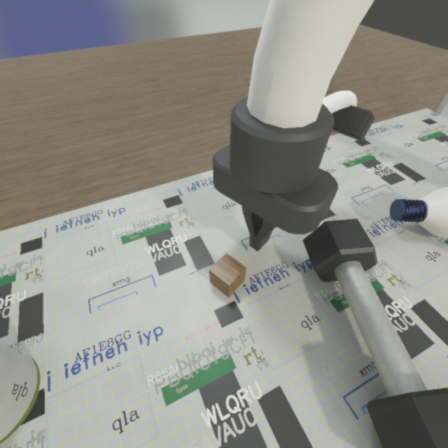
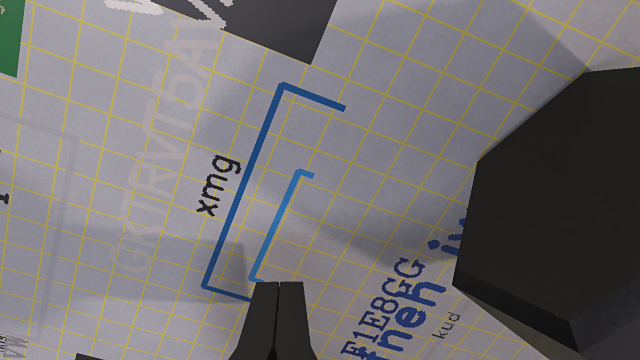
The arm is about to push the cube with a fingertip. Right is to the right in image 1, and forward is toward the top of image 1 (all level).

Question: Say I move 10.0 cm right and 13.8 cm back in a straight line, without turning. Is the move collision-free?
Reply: No
